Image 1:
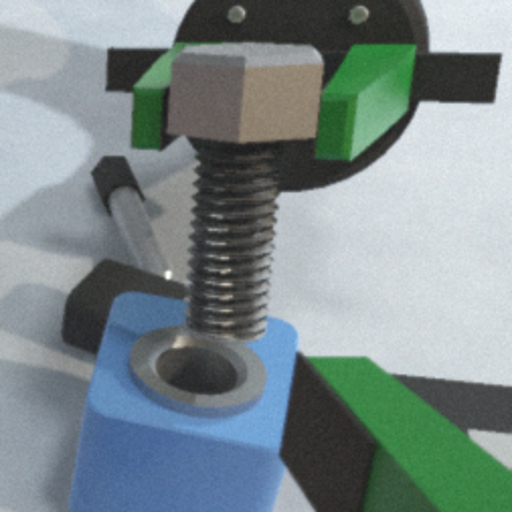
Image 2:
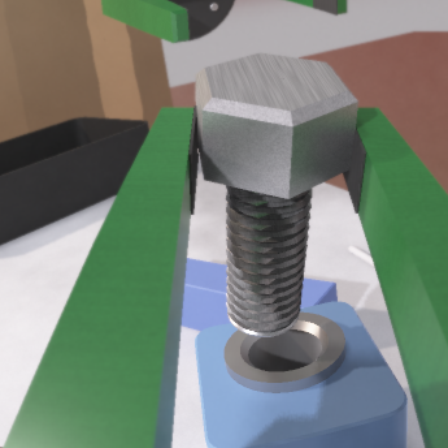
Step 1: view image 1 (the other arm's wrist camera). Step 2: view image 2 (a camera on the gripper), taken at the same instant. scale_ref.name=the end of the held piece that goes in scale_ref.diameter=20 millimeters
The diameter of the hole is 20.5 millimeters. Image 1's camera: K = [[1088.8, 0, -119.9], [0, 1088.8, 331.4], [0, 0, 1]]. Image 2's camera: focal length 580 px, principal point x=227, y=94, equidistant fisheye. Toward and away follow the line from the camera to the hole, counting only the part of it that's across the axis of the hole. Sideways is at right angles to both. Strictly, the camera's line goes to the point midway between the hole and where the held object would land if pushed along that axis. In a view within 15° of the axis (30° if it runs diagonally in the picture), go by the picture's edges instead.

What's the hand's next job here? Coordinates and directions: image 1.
Tilt the held piece's back end 8.0° right and 14.3° toward the camera, pivoting on its leading end. Move the held piece 4.2 mm left. Then slide it straight in.
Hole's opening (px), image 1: x=197, y=364
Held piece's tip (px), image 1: x=223, y=331
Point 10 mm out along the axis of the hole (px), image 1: x=205, y=332
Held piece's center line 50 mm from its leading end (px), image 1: x=241, y=124
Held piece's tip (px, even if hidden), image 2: x=263, y=312
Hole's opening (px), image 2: x=284, y=344
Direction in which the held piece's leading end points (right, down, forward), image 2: [0.00, 0.91, 0.41]
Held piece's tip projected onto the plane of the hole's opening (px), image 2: x=268, y=346
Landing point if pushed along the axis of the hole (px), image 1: x=214, y=368
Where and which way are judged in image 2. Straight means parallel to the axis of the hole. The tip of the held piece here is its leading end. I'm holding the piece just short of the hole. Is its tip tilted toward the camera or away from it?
Away from the camera.
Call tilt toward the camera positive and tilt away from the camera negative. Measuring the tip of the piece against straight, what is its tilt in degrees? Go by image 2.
-13.9°
